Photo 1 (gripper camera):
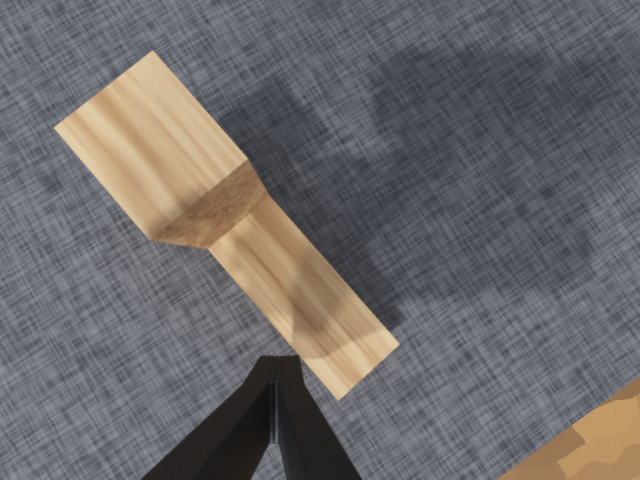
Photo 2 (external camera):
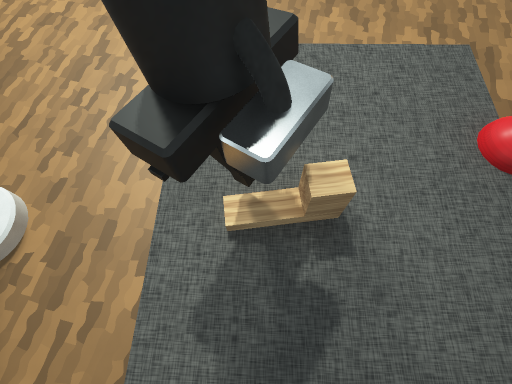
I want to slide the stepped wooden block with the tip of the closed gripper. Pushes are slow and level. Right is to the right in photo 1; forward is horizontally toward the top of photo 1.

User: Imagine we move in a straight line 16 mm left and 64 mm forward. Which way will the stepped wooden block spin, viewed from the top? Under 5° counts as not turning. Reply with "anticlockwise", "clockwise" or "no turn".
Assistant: no turn

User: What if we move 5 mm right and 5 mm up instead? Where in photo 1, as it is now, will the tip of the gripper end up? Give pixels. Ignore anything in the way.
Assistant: (293, 387)

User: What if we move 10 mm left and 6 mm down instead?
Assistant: (252, 376)
